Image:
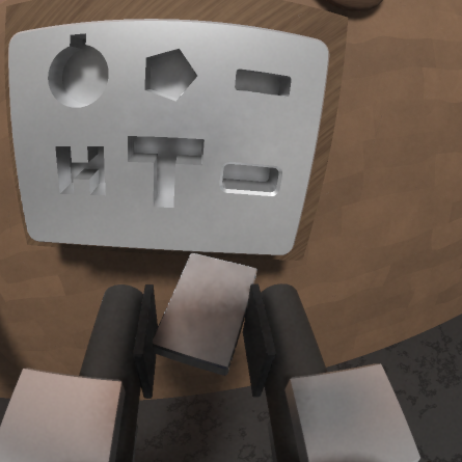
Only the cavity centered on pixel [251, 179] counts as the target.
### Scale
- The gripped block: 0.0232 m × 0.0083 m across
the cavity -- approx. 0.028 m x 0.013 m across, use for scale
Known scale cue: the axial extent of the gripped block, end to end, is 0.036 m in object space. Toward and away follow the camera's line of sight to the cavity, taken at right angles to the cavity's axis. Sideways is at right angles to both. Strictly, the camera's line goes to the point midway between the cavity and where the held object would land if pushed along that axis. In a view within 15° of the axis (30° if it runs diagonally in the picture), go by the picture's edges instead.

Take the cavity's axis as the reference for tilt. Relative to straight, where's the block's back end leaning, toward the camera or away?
It's leaning away from the camera.
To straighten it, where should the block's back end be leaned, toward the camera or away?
It should be leaned toward the camera.
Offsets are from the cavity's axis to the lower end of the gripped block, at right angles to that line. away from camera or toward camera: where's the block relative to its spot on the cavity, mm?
away from camera, 5.8 mm
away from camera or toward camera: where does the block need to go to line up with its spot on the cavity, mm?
toward camera, 5.8 mm
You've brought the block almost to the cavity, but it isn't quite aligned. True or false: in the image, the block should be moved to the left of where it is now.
False
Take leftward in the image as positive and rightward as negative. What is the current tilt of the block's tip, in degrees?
-25.5°
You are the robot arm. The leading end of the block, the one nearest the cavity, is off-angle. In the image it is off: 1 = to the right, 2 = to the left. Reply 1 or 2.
1
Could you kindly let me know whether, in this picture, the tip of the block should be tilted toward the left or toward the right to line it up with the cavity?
The tip should be tilted toward the left.
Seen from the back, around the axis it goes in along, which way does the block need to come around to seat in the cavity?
Clockwise
